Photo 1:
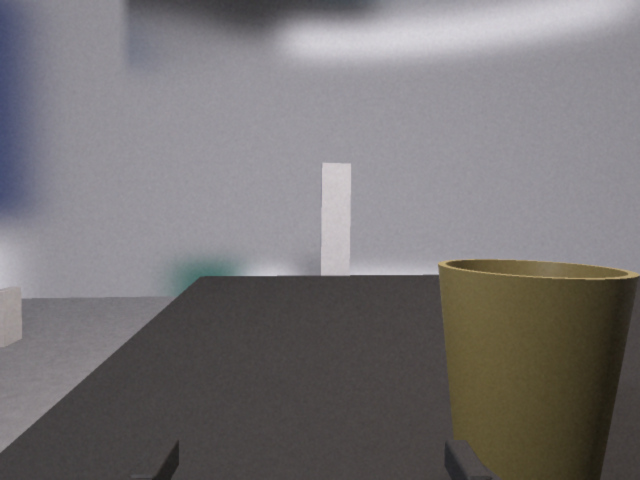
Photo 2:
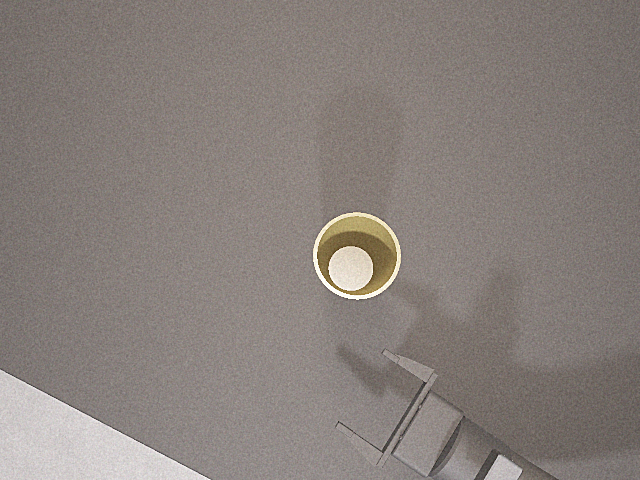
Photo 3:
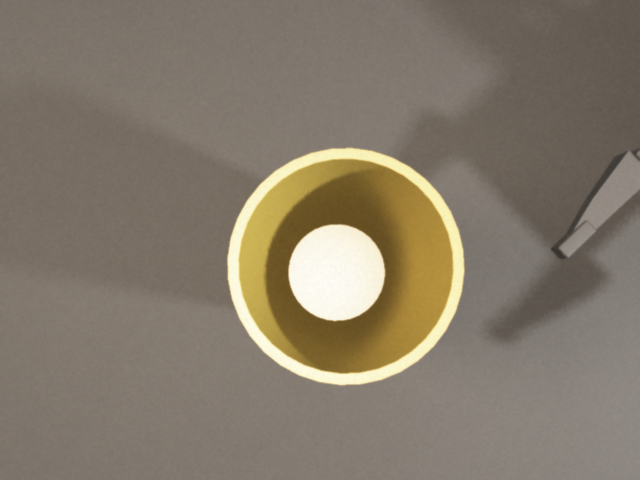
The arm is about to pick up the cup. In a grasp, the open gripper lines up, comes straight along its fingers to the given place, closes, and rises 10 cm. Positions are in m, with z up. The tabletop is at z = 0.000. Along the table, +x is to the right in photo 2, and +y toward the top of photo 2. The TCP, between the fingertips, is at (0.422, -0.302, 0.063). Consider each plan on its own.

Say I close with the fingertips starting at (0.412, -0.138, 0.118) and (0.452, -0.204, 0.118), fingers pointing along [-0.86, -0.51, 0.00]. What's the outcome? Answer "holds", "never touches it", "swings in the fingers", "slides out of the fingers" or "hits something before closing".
never touches it

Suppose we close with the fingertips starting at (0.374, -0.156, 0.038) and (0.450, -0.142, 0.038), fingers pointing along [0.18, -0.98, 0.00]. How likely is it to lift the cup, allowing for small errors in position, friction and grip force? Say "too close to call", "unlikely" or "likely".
unlikely

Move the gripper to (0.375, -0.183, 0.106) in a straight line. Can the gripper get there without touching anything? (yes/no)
no
